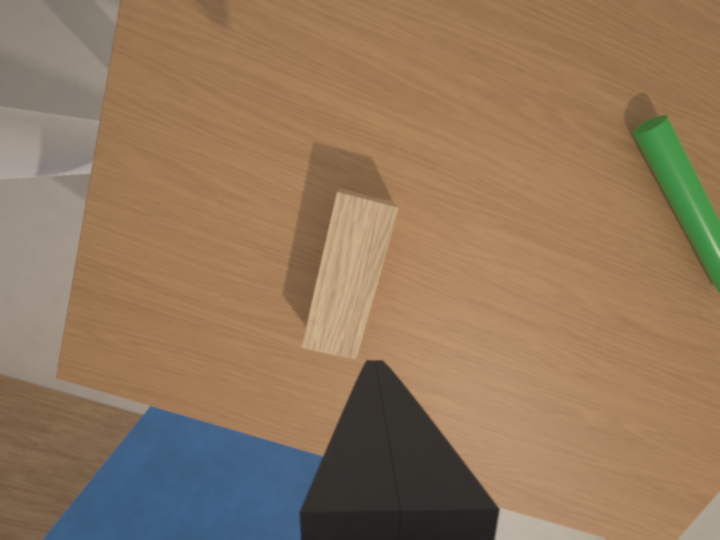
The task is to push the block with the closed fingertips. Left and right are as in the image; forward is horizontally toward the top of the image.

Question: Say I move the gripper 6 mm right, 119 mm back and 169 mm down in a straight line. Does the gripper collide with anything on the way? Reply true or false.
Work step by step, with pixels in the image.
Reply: Path of the gripper's tip: (373, 370) to (368, 379)
Height above the table: 180 mm to 11 mm
Nothing is in the way.
Answer: false
